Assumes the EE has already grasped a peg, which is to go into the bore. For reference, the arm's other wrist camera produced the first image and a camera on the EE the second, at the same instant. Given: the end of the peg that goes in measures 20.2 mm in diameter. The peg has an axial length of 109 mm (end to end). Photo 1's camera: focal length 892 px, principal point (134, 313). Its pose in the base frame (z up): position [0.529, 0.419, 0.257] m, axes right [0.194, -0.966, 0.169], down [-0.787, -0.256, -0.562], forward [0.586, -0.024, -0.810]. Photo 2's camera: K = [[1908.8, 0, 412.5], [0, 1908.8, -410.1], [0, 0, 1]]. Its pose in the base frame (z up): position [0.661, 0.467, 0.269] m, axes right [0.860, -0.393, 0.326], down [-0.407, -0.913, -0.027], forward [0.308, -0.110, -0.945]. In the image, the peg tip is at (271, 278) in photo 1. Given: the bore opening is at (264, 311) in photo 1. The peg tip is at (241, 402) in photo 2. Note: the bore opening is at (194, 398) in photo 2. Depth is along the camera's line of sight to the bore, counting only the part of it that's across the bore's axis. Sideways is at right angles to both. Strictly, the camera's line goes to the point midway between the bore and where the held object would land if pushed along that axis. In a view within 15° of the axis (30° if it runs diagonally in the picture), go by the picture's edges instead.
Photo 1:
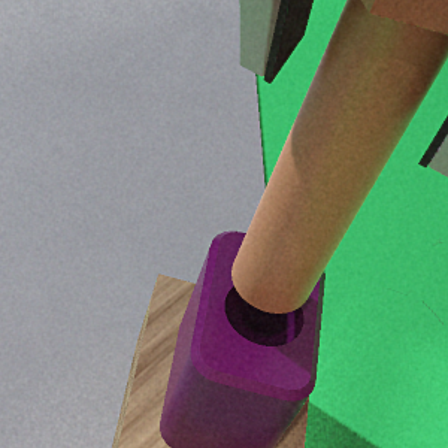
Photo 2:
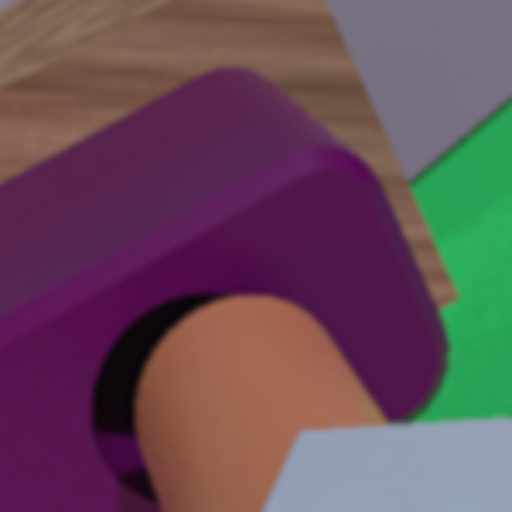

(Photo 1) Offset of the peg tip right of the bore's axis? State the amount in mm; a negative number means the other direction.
-2
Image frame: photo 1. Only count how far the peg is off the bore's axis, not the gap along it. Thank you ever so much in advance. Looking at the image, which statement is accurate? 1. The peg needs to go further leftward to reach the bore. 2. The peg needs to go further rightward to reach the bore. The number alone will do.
2
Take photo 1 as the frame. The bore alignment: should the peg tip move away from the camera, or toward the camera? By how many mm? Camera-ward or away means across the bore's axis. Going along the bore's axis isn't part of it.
toward, 3 mm
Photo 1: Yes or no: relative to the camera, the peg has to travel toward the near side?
Yes
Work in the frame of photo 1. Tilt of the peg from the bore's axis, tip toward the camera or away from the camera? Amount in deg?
away, 2.5°
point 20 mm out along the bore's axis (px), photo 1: (288, 263)
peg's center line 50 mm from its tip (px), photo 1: (341, 139)
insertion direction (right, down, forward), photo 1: [-0.17, 0.56, 0.81]
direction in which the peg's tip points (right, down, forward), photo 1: [-0.15, 0.53, 0.83]
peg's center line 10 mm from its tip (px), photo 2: (263, 446)
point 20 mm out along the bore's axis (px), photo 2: (242, 481)
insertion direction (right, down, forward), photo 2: [-0.33, 0.03, 0.94]
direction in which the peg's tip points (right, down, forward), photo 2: [-0.29, 0.01, 0.96]
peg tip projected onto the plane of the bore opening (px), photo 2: (219, 368)
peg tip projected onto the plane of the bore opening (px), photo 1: (260, 299)
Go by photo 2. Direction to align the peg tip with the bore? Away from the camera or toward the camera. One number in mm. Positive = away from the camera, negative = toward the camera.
1
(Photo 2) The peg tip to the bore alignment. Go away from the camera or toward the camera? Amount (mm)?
away, 1 mm
